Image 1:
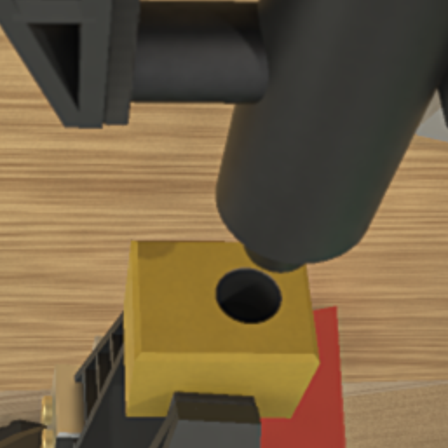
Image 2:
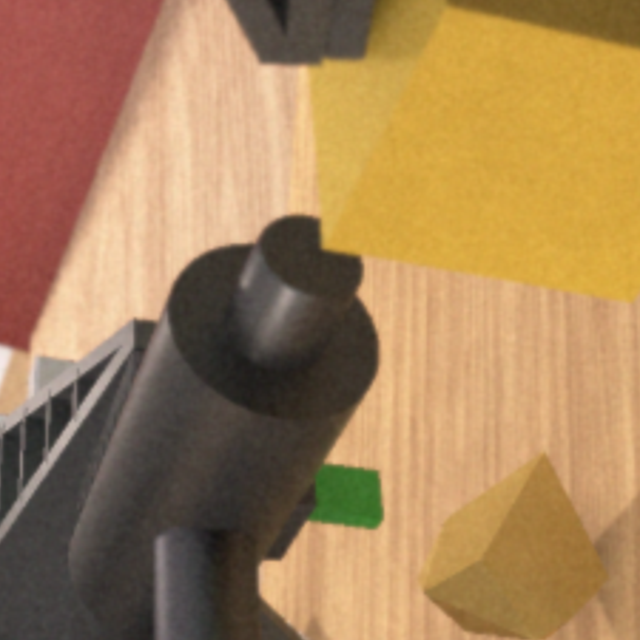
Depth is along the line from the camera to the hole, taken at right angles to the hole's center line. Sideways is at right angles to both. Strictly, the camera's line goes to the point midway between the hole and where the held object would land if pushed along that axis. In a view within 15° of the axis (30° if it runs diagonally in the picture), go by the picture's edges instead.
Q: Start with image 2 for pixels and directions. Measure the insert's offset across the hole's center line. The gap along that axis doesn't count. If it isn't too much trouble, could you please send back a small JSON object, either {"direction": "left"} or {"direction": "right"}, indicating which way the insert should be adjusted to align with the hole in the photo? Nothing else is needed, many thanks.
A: {"direction": "right"}
